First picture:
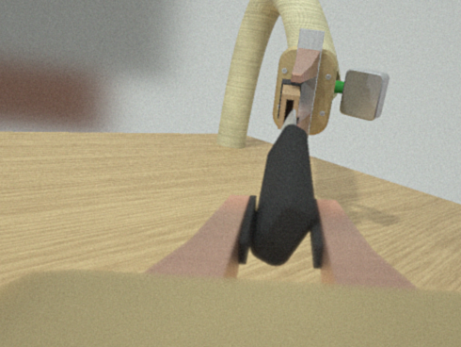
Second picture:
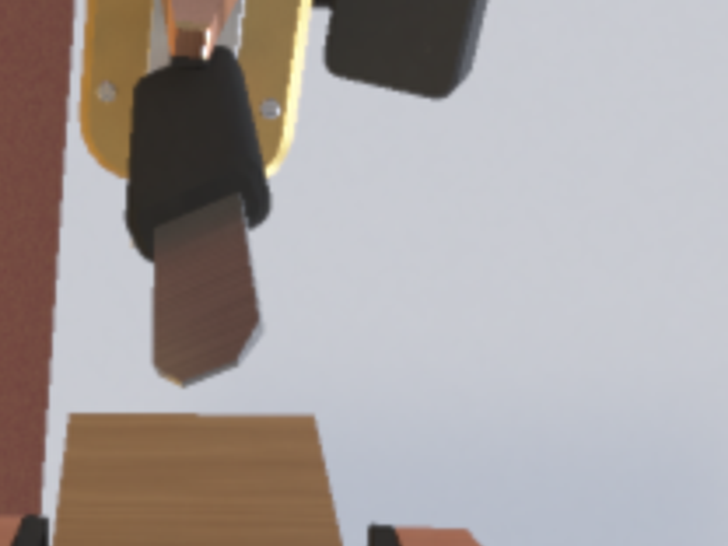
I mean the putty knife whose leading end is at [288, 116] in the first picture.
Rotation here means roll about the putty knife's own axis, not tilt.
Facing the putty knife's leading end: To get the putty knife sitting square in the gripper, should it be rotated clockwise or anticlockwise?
clockwise
